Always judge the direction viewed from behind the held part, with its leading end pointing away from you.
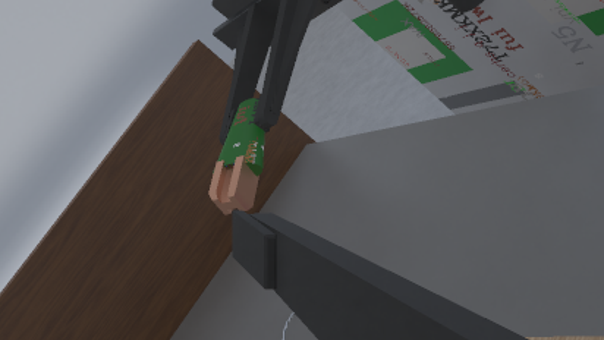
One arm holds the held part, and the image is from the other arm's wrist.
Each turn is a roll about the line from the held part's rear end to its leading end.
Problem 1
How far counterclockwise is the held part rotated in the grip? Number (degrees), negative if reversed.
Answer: 15.7

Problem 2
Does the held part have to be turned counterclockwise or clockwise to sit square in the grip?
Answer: Clockwise
